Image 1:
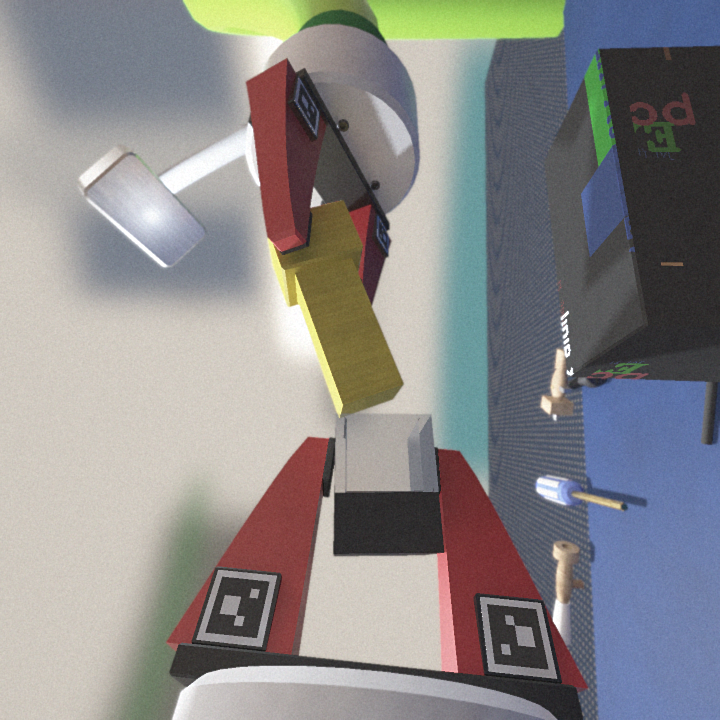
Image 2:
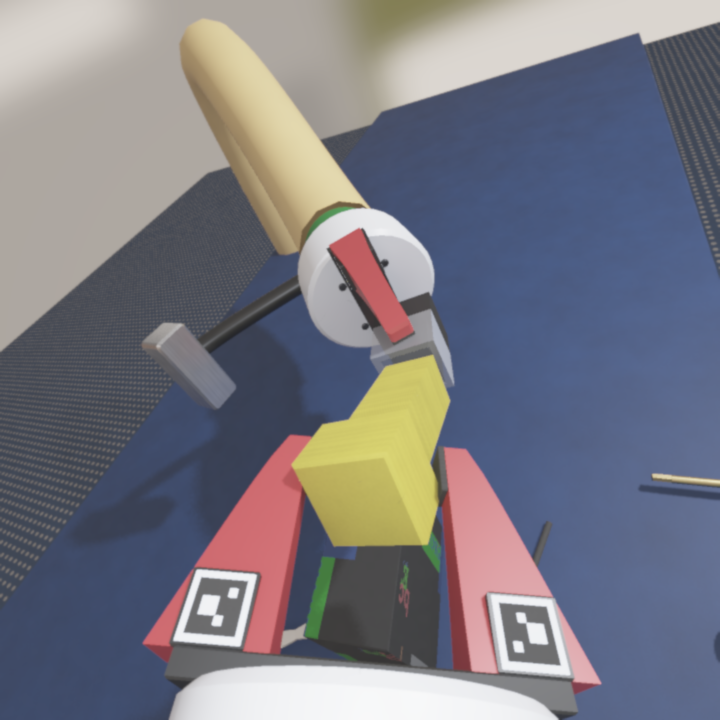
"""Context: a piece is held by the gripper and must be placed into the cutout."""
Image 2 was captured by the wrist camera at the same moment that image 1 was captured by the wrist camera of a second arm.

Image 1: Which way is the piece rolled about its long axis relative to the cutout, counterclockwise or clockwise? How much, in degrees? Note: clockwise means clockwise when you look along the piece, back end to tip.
counterclockwise, 1°
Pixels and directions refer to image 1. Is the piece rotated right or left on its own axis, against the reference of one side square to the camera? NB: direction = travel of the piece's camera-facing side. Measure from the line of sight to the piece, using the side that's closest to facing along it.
right
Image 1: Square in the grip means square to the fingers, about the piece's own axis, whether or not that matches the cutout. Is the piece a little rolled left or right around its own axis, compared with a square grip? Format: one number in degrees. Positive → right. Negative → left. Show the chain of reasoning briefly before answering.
Across its tip, its midline runs from [341, 412] to [398, 392]
Square in the fingers, that would run from [343, 414] to [397, 389]
So it's rolled about 28° right
=> +28
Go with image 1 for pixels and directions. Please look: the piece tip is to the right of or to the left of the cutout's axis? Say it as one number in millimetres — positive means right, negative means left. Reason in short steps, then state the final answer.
Tip at [370, 402], cutout at [379, 428]
Gap along the axis ≈ 11.0 mm
Pushed straight in, it lands at [370, 430]
Its miss has a component of 8.6 px left
Scale that way ≈ 2.78 px/mm
Offset = 8.6 / 2.78 = 3.1 mm
=> -3.1
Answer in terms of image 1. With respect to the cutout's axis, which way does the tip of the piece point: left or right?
right
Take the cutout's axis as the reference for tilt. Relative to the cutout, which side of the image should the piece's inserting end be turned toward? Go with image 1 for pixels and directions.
Left
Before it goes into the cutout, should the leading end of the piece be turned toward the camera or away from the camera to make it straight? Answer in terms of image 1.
toward
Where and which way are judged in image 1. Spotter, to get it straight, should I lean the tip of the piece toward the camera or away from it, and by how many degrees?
Toward the camera, 10°
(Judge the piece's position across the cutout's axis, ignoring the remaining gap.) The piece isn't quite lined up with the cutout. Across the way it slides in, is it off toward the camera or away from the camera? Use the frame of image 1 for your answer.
away
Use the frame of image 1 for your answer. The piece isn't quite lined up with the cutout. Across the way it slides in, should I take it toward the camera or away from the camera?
toward
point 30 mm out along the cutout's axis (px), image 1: [376, 353]
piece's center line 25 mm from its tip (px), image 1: [347, 343]
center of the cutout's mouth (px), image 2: [413, 372]
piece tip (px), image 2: [417, 383]
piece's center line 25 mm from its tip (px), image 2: [403, 411]
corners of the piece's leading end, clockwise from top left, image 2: [385, 366], [433, 355], [449, 400], [403, 409]
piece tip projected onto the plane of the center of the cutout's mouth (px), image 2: [416, 367]
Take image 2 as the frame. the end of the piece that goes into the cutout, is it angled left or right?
right
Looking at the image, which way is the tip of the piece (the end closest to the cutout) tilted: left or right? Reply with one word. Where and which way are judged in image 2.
right
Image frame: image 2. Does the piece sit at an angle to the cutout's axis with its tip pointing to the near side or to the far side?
far side
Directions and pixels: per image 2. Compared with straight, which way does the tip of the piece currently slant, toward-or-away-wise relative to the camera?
Away from the camera
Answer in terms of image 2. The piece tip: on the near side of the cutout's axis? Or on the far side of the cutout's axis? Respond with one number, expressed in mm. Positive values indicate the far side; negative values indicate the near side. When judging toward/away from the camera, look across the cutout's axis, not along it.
-3.6
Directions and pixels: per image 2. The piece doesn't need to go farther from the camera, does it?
Yes, it does.
